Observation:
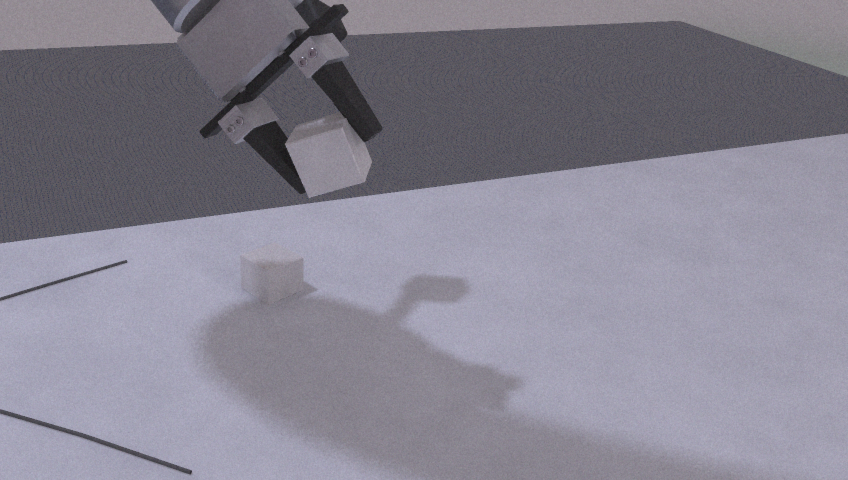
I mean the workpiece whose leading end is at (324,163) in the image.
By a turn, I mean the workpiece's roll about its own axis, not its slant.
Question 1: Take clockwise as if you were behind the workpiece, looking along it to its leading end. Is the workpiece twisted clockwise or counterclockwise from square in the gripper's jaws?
counterclockwise
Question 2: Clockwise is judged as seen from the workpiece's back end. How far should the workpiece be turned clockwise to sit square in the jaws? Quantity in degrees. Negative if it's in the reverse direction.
+23
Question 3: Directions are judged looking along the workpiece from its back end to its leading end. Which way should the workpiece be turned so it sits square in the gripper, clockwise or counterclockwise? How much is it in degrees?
clockwise, 23°
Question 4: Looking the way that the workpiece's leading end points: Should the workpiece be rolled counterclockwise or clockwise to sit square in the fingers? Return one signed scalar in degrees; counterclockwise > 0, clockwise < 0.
-23
